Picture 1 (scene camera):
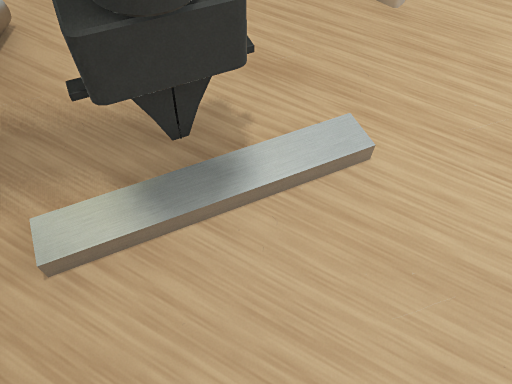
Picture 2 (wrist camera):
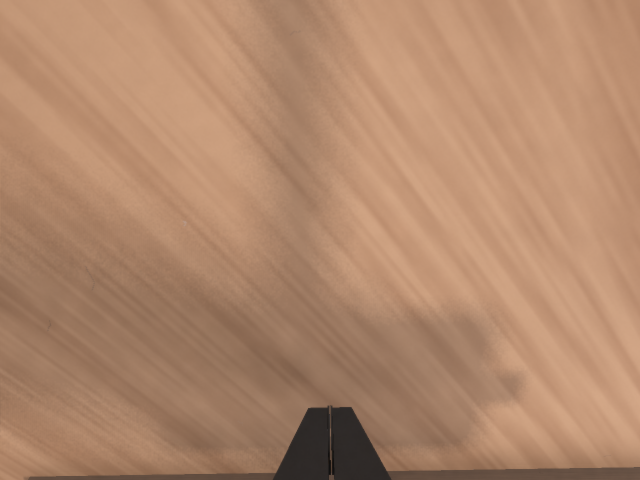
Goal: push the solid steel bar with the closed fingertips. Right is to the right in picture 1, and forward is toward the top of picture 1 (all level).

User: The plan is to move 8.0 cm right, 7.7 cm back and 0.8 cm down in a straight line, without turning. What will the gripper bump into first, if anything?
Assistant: The solid steel bar
